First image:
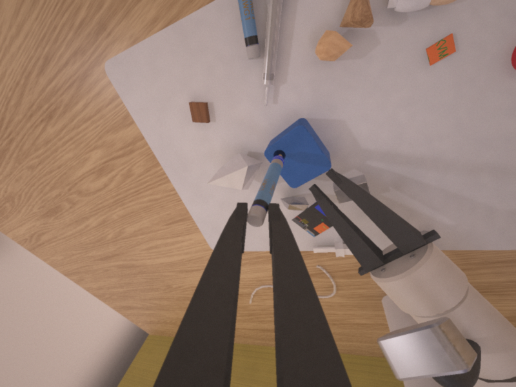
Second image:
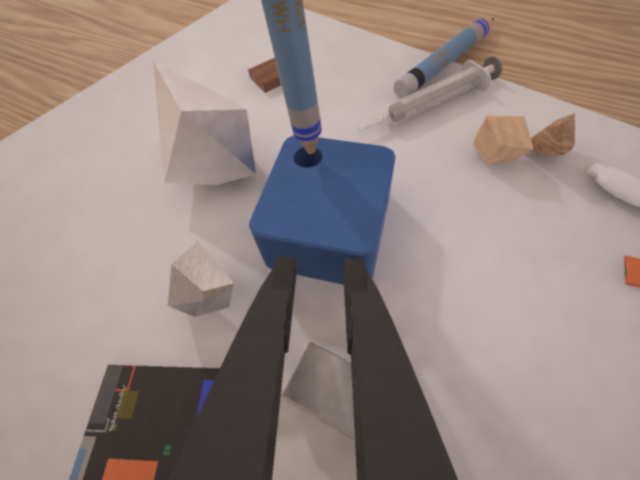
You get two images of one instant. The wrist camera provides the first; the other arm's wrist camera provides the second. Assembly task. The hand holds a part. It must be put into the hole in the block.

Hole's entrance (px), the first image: (279, 155)
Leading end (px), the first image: (280, 154)
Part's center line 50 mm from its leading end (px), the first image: (272, 175)
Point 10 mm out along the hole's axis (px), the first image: (278, 158)
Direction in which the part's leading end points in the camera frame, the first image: [0.26, -0.59, 0.76]
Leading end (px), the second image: (312, 156)
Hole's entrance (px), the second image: (307, 156)
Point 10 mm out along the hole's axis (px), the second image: (306, 142)
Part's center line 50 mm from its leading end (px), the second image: (295, 67)
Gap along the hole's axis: 0.2 mm
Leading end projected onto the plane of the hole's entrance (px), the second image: (312, 157)
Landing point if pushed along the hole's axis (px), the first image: (280, 154)

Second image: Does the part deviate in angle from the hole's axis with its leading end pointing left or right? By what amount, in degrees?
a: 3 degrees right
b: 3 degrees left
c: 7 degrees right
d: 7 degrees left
a

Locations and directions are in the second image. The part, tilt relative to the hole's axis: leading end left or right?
Right

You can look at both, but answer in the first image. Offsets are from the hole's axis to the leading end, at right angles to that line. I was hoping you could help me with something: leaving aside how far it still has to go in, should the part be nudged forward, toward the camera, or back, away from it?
back

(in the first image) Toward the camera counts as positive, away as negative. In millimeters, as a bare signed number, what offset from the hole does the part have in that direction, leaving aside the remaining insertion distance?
2.2

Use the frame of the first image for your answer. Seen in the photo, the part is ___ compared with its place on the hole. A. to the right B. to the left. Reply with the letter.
A

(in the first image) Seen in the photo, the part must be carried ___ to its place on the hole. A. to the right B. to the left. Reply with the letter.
B
